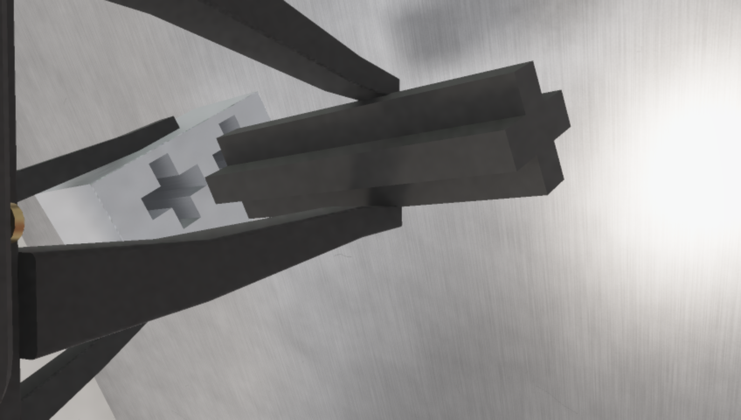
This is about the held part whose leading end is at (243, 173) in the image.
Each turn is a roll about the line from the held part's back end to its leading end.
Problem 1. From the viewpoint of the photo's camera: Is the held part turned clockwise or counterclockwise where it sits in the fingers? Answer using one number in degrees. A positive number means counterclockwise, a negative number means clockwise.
+24

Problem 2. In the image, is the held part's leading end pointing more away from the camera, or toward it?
away

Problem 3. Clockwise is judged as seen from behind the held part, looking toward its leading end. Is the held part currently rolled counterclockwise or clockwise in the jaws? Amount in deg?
counterclockwise, 24 deg

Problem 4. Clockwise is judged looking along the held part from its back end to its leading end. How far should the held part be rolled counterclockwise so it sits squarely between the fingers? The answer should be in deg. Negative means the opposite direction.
-24
